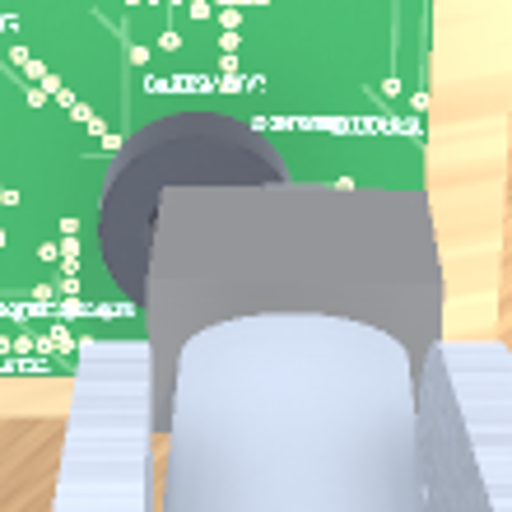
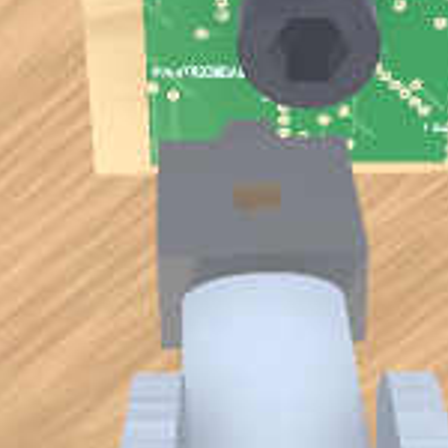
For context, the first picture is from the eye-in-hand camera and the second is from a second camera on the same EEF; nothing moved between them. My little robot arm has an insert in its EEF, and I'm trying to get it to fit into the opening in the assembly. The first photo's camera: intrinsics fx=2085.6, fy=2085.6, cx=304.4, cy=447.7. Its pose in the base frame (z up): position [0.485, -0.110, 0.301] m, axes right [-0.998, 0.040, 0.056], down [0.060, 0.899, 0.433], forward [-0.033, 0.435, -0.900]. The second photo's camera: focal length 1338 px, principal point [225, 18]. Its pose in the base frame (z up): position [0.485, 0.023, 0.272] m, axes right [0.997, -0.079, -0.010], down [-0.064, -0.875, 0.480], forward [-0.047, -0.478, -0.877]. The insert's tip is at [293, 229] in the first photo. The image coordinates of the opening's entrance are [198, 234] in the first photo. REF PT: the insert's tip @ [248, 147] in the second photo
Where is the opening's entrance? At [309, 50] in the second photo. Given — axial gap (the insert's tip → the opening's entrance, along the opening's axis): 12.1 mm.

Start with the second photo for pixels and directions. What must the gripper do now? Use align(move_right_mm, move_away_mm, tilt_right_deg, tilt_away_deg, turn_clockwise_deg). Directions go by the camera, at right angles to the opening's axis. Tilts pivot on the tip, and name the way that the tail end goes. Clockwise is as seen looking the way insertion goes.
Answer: align(7.1, -4.4, -3, 0, 0)
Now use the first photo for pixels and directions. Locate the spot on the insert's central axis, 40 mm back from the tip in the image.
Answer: [295, 467]
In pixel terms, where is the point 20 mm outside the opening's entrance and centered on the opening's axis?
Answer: [201, 329]
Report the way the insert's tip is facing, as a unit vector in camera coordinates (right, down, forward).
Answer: [-0.01, -0.43, 0.90]
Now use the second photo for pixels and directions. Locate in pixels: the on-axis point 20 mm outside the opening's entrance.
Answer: [318, 152]
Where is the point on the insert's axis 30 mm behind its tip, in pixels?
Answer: [267, 343]
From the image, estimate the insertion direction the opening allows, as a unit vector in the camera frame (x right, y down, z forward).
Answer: [0.01, -0.48, 0.88]
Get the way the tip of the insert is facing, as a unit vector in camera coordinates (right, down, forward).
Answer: [-0.04, -0.48, 0.88]
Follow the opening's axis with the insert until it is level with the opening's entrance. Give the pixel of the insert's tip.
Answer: [248, 87]
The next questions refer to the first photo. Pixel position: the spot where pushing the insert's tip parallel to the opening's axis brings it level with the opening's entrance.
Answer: [285, 178]
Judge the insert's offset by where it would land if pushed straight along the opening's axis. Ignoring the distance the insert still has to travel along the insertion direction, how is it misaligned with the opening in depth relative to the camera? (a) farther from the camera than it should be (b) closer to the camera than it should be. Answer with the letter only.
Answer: b
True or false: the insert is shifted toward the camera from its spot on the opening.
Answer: True
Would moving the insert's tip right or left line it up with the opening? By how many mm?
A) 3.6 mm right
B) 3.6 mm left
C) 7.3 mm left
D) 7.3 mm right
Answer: C
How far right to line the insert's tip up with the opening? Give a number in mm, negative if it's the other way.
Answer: -7.3
